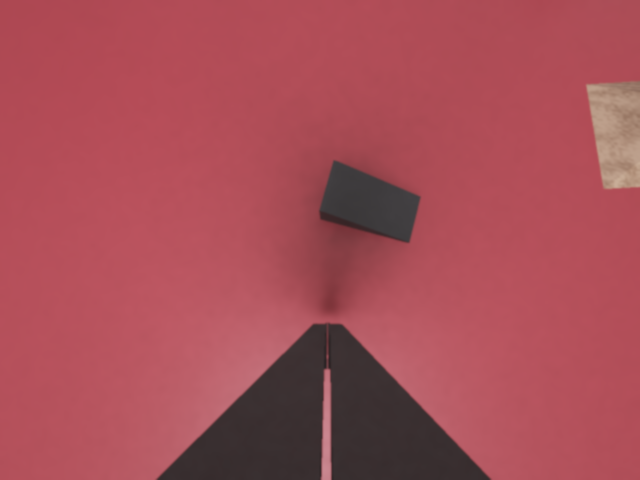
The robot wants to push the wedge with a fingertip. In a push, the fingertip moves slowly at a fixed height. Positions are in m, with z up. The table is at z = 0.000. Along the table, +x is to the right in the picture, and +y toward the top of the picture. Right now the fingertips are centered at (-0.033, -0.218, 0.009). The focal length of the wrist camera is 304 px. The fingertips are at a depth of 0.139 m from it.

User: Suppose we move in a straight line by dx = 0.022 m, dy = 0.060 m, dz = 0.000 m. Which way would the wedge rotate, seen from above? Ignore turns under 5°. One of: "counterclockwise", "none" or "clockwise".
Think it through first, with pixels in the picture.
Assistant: The push goes from (327, 327) to (374, 198).
In the picture, it goes mostly up.
The center of mass is at (360, 202).
The push's line passes right of the center of mass.
Pushing up, right of the center of mass, turns it counterclockwise.
Answer: counterclockwise

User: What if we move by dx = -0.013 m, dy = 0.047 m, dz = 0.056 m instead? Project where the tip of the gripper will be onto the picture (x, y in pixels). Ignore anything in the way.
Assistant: (283, 194)
